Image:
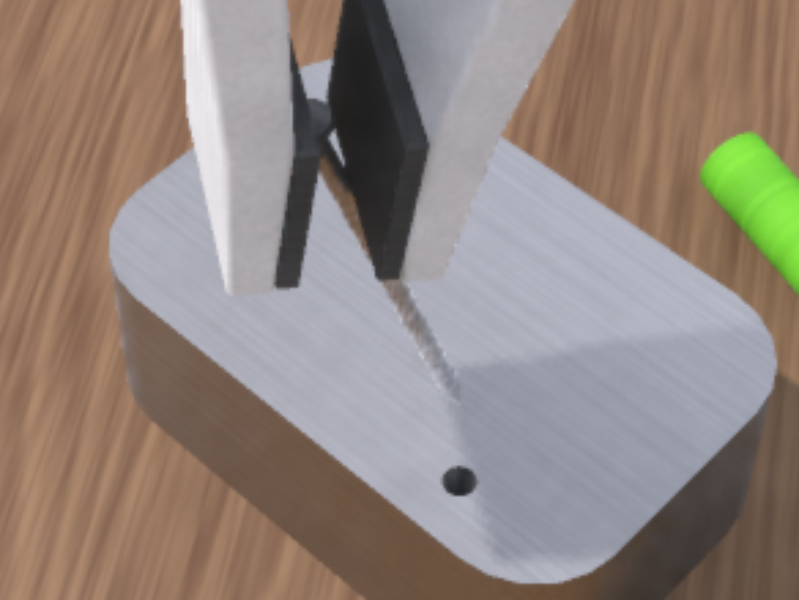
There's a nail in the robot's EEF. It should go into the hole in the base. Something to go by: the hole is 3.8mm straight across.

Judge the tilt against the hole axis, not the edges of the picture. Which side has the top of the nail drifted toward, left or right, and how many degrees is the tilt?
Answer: Left, 18°
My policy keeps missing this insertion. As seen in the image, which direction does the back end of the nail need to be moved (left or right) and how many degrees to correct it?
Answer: Right, 18 degrees
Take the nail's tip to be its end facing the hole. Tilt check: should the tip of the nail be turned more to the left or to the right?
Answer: left
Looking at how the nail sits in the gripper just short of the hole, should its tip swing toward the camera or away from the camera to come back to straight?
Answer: Its tip should swing 3° toward the camera.
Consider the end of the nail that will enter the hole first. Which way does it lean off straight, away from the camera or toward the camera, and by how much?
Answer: Away from the camera, 3°
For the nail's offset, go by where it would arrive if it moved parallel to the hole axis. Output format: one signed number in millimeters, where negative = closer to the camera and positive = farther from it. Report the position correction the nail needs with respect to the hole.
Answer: -3.9
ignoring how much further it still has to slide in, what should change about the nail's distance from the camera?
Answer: make it closer
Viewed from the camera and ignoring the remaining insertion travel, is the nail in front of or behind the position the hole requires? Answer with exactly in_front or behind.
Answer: behind
